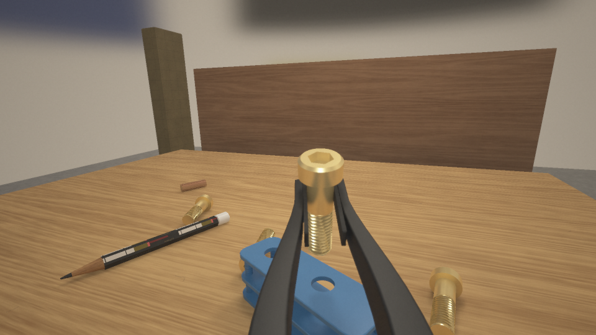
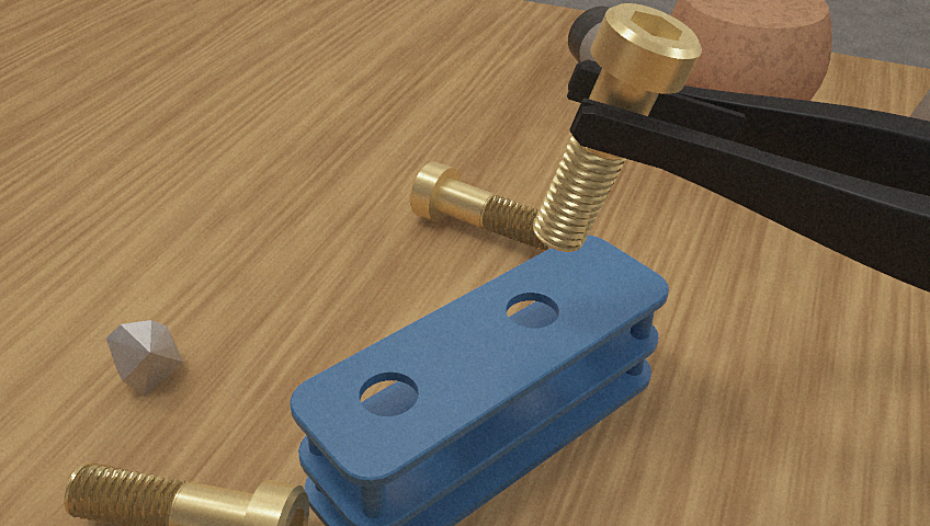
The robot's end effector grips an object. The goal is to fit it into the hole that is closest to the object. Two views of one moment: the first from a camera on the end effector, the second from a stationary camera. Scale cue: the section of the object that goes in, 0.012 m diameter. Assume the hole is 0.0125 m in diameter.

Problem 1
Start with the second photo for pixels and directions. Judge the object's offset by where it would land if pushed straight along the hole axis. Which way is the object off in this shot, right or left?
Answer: It's off to the right.
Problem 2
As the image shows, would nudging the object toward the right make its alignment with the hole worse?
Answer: Yes
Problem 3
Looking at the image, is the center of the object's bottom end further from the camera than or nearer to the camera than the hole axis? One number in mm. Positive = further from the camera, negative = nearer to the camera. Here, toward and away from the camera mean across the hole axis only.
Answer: -1.9
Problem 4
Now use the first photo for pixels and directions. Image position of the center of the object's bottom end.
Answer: (319, 247)
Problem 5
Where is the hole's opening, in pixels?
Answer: (322, 283)
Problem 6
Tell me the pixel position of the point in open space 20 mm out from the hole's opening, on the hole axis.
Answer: (323, 249)
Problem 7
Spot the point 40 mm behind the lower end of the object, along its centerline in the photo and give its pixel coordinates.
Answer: (320, 178)
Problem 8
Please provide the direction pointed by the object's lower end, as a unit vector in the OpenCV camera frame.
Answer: [0.03, 0.86, 0.51]
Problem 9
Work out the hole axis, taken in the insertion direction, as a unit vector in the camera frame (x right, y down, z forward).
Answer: [0.02, 0.97, 0.25]
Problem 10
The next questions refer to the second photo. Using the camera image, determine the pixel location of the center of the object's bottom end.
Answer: (557, 235)
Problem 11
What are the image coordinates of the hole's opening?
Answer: (532, 310)
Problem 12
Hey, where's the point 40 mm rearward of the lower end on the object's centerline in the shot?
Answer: (633, 73)
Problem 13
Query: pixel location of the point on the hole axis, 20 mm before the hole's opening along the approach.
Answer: (538, 242)
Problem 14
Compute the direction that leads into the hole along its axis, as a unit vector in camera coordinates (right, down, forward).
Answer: [-0.01, 0.78, 0.62]
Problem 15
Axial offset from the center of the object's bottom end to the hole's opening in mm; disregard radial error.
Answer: 23.8 mm
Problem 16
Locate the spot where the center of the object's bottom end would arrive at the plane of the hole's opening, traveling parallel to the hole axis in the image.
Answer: (549, 316)
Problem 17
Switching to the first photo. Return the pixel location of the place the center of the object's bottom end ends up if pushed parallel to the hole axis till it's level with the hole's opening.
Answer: (319, 288)
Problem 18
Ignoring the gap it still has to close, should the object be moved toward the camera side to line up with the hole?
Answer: No
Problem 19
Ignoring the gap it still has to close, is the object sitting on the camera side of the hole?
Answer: Yes
